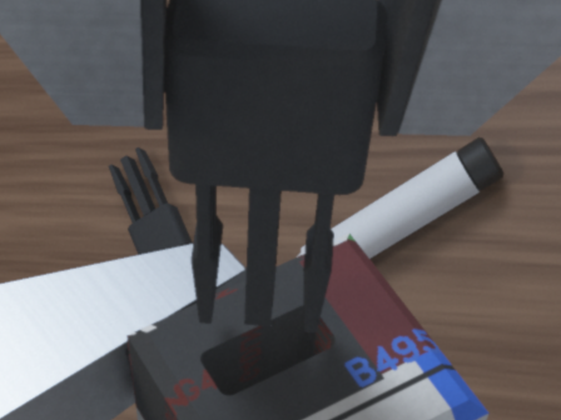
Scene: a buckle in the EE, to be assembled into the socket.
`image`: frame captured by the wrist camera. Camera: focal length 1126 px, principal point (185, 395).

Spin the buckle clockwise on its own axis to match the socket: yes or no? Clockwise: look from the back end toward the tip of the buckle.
no

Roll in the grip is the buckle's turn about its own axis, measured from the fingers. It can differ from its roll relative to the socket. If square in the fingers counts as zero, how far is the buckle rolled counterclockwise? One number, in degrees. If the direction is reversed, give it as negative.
-6

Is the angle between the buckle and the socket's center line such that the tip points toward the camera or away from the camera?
toward

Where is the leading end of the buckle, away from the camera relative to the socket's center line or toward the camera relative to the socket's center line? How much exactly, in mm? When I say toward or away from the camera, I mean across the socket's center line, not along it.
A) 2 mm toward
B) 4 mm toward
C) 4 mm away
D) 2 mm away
D

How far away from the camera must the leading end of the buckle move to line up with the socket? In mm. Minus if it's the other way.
-2

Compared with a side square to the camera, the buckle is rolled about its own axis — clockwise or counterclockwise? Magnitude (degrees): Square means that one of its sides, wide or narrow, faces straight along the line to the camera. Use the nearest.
clockwise, 2°

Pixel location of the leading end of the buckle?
(259, 306)

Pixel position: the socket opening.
(268, 349)

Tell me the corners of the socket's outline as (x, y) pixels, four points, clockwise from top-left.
(196, 355), (309, 301), (339, 343), (224, 399)

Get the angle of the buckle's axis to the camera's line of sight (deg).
36°

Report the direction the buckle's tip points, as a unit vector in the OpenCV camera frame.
[0.03, 0.52, 0.86]

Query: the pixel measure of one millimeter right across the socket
7.7

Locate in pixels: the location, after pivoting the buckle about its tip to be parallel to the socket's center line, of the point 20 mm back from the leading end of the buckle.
(265, 204)

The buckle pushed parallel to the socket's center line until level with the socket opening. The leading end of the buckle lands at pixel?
(258, 334)
